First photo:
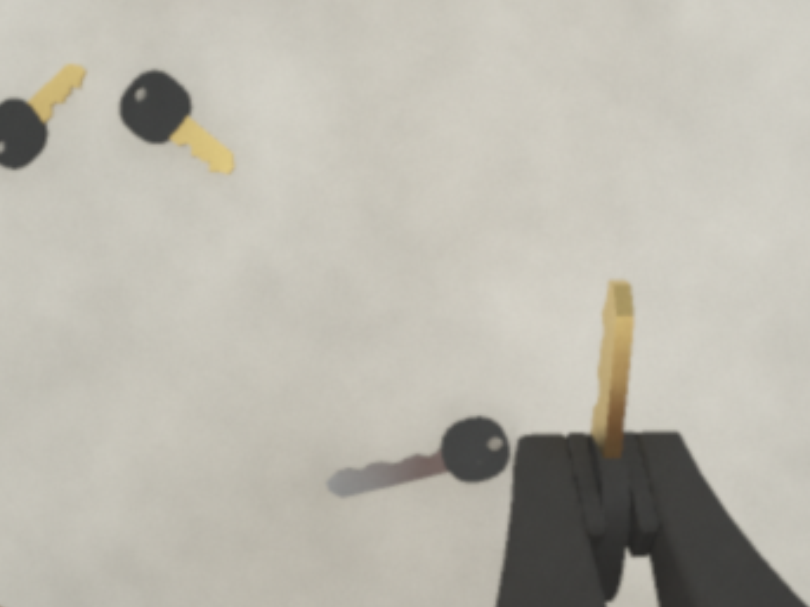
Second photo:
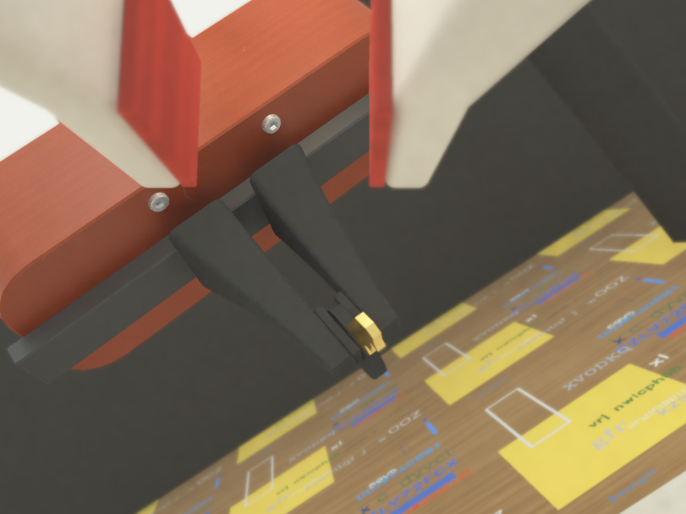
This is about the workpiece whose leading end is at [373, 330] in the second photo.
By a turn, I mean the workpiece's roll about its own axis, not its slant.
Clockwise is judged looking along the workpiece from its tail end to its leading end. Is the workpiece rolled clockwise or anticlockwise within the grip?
anticlockwise
